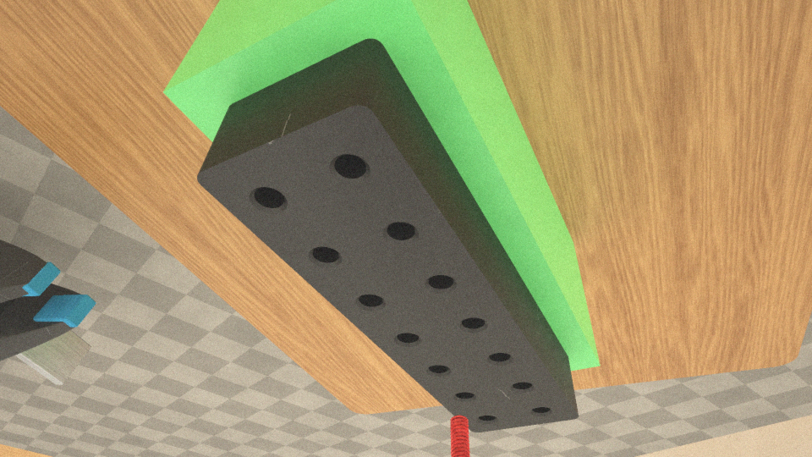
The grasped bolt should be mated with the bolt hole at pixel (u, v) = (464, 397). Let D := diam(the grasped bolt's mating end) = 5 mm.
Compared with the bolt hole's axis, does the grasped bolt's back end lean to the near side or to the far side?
Near side

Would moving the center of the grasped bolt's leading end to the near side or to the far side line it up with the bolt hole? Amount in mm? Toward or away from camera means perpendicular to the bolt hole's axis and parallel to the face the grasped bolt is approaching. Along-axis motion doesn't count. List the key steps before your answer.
Tip at (459, 420), bolt hole at (464, 397)
Gap along the axis ≈ 22.3 mm
Pushed straight in, it lands at (457, 346)
Its miss has a component of 51.0 px to the near side
Scale that way ≈ 1.4 px/mm
Offset = 51.0 / 1.4 = 36.4 mm
Final answer: Far side, 36.4 mm
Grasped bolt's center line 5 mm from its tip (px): (459, 436)
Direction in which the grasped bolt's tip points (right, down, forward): [0.05, -0.58, 0.82]
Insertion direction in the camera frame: [0.05, -0.75, 0.66]
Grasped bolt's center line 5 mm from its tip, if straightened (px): (459, 439)
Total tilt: 13°
